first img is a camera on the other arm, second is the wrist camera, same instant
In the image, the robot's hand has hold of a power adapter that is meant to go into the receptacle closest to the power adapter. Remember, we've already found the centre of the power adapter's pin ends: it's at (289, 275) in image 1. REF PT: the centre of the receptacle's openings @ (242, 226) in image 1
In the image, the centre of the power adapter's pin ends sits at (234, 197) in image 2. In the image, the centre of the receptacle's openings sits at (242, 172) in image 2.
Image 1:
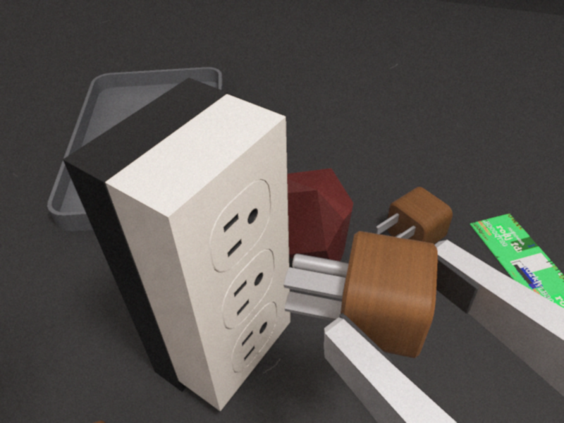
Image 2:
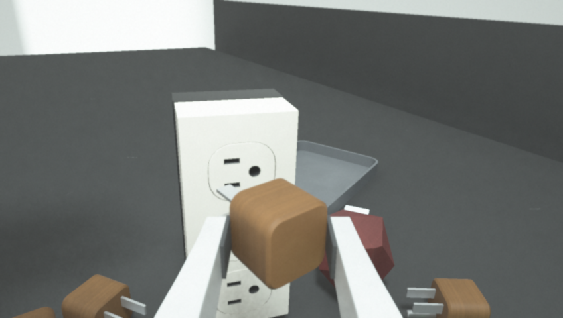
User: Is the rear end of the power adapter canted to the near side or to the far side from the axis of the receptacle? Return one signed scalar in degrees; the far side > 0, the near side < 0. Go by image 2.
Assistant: 8
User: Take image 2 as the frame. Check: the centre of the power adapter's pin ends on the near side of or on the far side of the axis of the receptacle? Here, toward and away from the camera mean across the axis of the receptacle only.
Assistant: near side
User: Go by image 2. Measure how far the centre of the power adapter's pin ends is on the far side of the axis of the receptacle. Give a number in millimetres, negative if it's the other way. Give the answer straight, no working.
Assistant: -4.2
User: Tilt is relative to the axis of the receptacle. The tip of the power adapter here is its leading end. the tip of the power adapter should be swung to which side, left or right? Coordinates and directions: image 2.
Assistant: right
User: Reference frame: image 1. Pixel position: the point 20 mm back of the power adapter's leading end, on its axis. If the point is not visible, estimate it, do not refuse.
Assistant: (354, 288)
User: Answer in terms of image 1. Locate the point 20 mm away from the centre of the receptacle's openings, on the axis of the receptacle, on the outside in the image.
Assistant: (290, 251)
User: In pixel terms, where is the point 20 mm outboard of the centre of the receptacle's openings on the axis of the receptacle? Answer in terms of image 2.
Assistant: (252, 191)
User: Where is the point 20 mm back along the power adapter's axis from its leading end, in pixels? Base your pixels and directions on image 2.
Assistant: (262, 219)
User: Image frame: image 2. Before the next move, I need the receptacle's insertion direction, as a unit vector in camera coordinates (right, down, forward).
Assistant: [-0.29, -0.38, 0.88]
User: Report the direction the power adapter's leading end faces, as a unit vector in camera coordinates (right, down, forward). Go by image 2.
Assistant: [-0.61, -0.33, 0.72]
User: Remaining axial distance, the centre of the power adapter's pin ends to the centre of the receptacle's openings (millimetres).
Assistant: 25.7 mm
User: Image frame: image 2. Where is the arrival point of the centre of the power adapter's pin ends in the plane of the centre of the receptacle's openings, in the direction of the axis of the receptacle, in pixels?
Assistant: (223, 172)
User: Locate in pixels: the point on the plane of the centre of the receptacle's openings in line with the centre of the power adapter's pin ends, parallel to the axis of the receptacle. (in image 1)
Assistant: (225, 240)
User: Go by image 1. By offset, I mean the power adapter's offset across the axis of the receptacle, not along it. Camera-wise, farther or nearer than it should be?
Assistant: Nearer
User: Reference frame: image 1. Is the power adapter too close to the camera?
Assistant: Yes.
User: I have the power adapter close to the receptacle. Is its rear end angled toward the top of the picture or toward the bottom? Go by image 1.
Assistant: Top
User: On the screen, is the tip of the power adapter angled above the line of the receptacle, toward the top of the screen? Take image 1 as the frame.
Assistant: No
